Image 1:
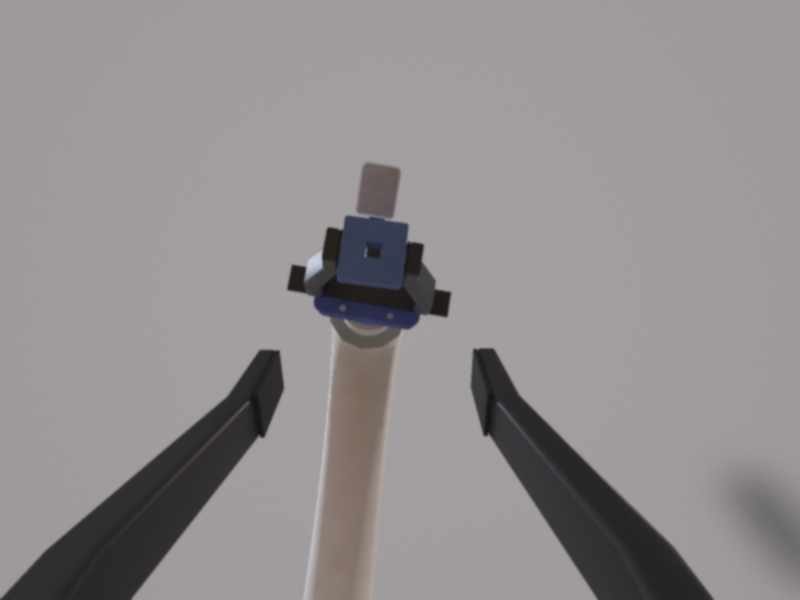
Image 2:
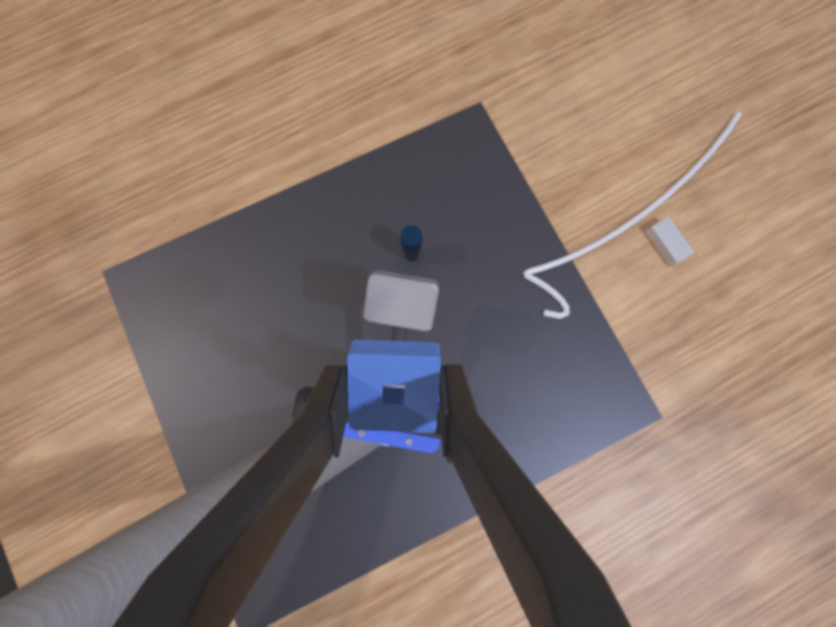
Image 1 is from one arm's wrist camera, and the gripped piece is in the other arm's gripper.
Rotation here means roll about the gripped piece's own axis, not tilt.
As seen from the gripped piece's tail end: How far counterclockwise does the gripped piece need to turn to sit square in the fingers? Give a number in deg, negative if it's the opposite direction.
2.7
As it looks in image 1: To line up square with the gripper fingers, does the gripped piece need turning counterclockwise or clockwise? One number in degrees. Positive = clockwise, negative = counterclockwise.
2.7
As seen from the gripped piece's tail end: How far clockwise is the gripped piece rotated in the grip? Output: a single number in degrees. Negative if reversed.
2.7
